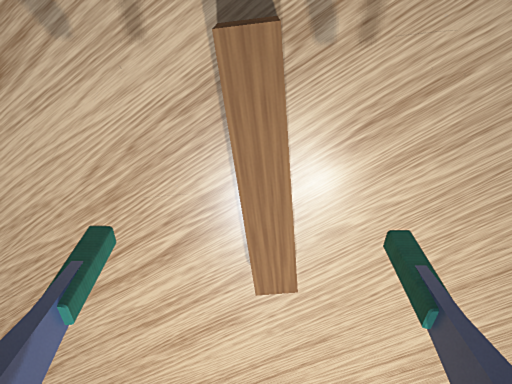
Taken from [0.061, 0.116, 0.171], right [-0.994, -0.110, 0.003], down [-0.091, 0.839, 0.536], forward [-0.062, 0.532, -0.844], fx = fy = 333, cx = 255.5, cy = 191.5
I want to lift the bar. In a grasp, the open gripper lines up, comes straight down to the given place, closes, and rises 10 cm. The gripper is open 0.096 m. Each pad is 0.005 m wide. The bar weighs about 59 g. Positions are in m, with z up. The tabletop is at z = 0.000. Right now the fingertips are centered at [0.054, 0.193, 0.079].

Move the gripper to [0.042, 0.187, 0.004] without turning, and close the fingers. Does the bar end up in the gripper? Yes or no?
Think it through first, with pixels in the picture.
Open fingertips: [187, 139] and [364, 142]
Their height above the table: 0.004 m
Way in: clear.
The fingers overlap it by 0.018 m from their tips.
Width at the pads: 0.028 m
Once gripped, the pads press on it head-on.
Weight: about 59 g
Center of mass: [264, 181], 0.022 m horizontally from the middle of where it's gripped
The pads can hold that.
Answer: Yes

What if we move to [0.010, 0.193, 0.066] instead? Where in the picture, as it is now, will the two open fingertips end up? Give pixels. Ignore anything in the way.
[241, 222] and [481, 225]

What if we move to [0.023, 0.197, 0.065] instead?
[206, 226] and [442, 229]

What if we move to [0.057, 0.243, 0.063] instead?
[134, 293] and [335, 295]

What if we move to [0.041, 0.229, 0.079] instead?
[158, 305] and [388, 308]
